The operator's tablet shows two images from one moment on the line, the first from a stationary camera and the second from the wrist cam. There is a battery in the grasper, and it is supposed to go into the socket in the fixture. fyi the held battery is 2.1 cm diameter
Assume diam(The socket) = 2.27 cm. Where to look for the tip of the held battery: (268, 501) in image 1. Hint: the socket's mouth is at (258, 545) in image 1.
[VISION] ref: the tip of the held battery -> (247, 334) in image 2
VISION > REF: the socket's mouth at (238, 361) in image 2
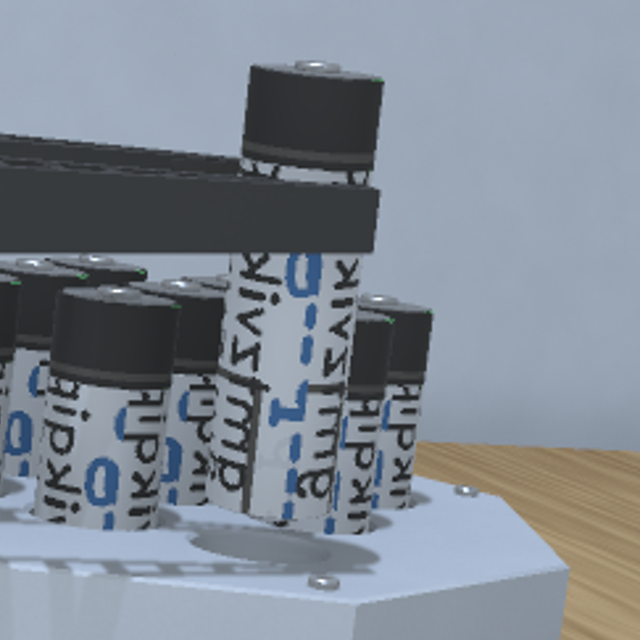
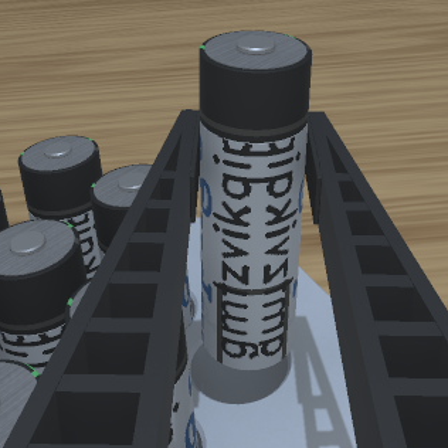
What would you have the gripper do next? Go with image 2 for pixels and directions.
Tilt the battery's tail end 4 degrees left and 2 degrees to the far side, pivoting on its lower end. Shift the battery 2.5 mm left. Then guide it straight in.
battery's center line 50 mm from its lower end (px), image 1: (303, 198)
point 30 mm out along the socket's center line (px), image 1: (280, 366)
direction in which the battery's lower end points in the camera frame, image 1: [-0.10, 0.97, 0.22]
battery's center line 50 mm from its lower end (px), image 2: (253, 142)
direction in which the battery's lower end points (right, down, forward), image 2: [-0.01, 0.91, 0.41]
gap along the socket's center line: 8.0 mm
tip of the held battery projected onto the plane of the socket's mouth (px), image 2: (249, 361)
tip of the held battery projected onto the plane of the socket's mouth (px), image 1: (262, 549)
